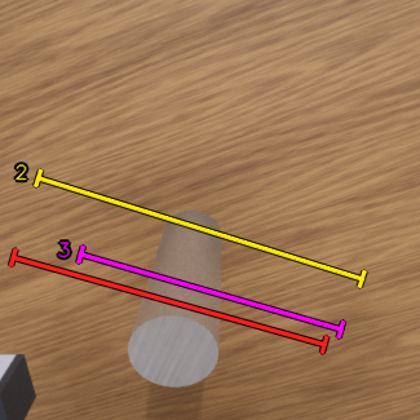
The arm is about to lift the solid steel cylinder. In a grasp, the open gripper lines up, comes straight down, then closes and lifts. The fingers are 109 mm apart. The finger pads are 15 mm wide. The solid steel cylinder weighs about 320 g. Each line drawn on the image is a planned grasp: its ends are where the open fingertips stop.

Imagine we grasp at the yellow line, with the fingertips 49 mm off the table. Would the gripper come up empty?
Yes.
